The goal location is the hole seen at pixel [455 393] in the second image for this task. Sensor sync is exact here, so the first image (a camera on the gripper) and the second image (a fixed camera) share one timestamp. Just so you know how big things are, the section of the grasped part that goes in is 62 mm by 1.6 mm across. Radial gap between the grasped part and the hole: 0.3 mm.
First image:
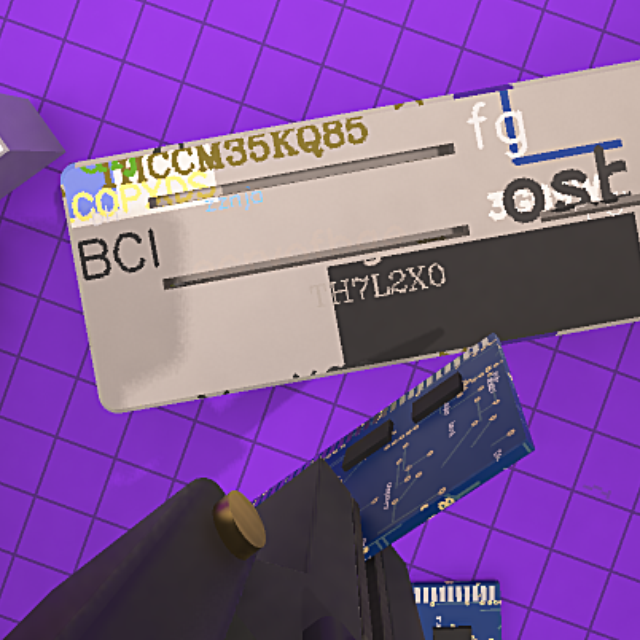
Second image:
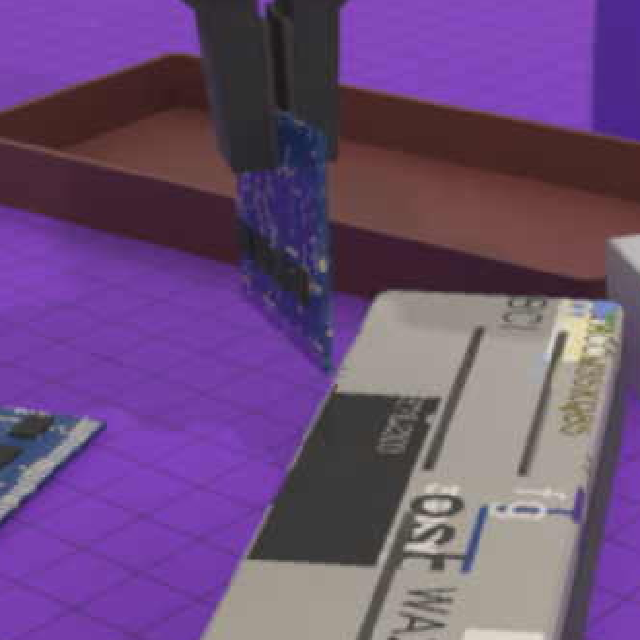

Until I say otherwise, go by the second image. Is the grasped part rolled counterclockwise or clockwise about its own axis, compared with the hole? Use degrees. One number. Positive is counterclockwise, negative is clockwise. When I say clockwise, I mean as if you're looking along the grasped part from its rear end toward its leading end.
28
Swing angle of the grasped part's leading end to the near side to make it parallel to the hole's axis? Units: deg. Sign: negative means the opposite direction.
-10
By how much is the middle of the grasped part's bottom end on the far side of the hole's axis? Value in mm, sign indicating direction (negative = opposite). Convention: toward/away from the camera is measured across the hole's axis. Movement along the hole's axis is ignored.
4.5
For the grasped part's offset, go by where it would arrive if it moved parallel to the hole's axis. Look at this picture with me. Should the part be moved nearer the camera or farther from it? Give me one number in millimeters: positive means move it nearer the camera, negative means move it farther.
+4.5 mm
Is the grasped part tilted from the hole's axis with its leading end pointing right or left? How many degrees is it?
2° left
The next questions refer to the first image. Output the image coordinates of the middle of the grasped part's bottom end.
(358, 431)
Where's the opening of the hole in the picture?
(315, 257)
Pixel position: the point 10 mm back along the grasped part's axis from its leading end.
(351, 458)
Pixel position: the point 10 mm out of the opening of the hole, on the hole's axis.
(315, 265)
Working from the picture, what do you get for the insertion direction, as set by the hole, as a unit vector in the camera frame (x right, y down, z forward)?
[0.01, 0.00, 1.00]
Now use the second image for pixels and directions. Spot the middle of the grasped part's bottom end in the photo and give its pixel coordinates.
(283, 333)
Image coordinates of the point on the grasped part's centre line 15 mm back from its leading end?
(280, 252)
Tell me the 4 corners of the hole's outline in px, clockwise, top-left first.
(475, 327), (486, 327), (433, 470), (420, 469)
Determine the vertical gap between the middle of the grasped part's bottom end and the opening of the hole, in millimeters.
11.6
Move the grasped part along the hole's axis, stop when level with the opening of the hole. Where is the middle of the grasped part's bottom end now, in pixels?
(288, 390)
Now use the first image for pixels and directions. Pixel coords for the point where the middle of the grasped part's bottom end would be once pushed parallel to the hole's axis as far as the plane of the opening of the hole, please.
(355, 407)
